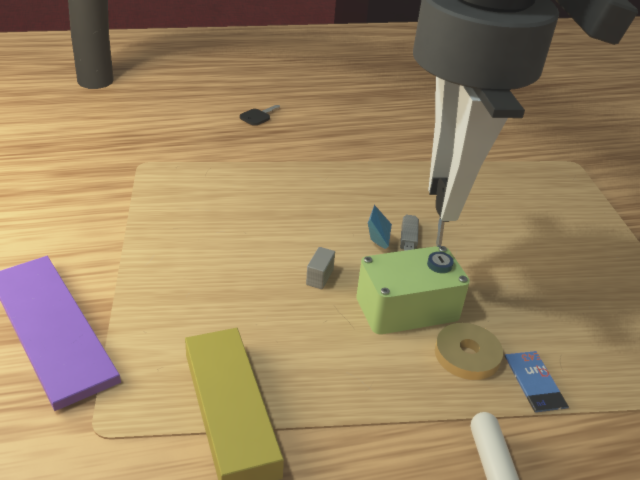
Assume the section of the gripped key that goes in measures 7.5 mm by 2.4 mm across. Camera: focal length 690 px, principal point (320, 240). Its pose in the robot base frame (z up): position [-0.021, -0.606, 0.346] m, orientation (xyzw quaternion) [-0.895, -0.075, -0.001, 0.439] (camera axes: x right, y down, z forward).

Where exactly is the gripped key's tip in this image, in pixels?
(438, 246)
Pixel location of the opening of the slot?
(441, 259)
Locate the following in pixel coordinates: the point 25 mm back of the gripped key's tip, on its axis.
(441, 217)
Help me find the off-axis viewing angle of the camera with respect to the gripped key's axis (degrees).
61
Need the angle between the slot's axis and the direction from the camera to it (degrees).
52
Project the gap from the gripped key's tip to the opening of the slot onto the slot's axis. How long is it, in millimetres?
6.5 mm
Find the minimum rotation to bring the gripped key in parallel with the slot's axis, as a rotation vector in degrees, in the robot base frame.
[8, 3, 0]
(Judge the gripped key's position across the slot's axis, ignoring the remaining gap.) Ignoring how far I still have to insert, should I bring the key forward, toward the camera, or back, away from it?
I should bring it forward.
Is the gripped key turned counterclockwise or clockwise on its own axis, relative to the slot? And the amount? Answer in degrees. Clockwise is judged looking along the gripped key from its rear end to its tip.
Unclear from this view: somewhere between 20° clockwise and 19° counterclockwise. A closer look or another angle would help.
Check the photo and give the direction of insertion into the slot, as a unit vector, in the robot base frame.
[0.00, 0.00, -1.00]
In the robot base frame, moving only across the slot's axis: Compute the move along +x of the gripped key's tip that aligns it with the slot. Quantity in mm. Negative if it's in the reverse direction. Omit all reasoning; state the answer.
3.3
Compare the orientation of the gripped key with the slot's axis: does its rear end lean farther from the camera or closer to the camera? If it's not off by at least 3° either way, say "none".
farther
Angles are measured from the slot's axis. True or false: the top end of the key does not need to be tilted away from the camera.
True
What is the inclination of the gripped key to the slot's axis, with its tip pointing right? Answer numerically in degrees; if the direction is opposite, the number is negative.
5
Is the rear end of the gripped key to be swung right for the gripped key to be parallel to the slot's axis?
yes
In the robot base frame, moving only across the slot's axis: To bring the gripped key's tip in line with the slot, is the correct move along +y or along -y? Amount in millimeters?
7.5 mm -y
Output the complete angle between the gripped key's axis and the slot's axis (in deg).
9
